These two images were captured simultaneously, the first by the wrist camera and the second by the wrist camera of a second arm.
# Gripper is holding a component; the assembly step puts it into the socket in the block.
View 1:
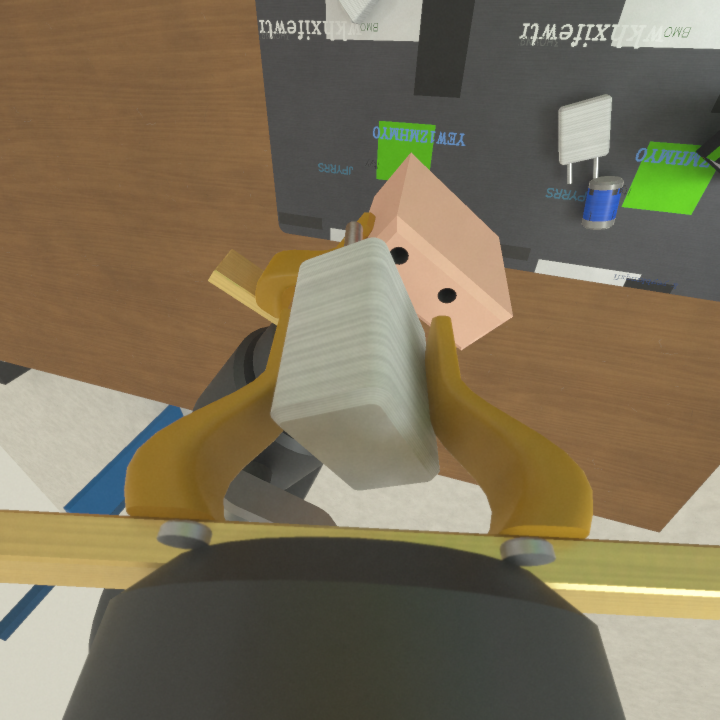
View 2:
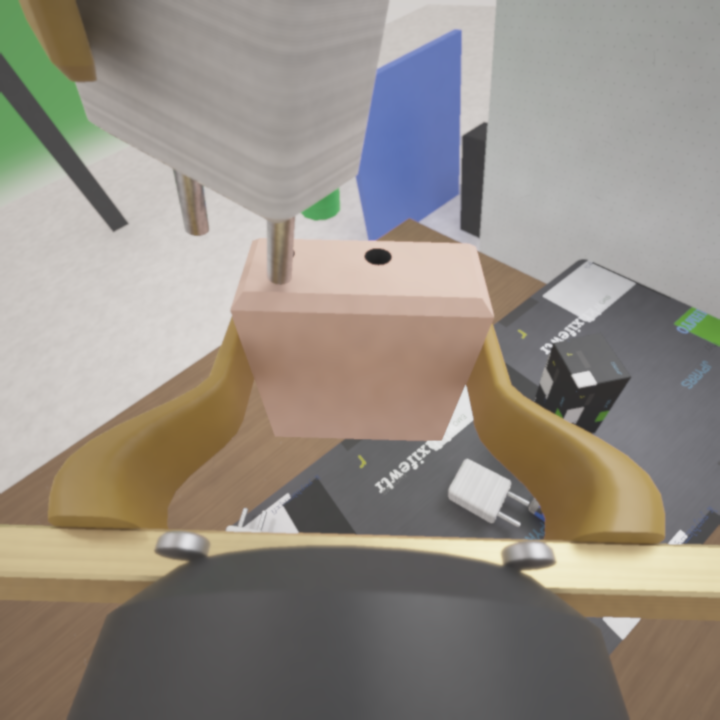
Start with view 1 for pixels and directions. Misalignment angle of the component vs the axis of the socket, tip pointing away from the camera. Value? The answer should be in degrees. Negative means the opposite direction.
-5

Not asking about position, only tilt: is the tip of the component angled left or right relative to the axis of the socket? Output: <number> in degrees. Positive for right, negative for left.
-8

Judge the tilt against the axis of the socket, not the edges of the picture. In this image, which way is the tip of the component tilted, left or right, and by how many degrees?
Left, 8 degrees

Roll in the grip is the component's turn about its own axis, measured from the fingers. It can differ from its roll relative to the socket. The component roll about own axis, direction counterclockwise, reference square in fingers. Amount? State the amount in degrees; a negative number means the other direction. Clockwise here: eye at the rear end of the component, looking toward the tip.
24

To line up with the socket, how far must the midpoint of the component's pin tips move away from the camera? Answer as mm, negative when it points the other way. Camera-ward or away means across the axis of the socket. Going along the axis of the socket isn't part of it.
5.0

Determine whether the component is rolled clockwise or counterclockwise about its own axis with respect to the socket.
clockwise

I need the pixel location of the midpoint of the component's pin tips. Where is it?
[368, 256]

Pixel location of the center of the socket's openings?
[423, 276]

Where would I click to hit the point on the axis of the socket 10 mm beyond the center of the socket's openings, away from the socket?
[421, 297]

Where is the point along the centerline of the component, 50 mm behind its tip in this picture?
[365, 416]

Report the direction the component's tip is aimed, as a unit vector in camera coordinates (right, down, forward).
[0.03, -0.78, 0.63]

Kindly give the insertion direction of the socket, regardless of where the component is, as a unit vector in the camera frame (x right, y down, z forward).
[0.16, -0.70, 0.69]

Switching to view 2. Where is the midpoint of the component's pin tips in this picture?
[237, 254]

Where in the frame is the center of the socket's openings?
[329, 255]

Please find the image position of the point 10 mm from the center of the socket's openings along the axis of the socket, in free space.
[326, 207]

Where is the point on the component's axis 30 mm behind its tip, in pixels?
[221, 52]

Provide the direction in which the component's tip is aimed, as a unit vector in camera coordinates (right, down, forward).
[-0.19, 0.60, 0.78]

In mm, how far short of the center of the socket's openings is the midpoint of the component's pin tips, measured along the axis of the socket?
3.0 mm

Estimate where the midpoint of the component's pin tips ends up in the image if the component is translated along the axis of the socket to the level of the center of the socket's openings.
[241, 267]

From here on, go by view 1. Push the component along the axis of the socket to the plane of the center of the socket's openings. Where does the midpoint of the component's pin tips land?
[370, 251]
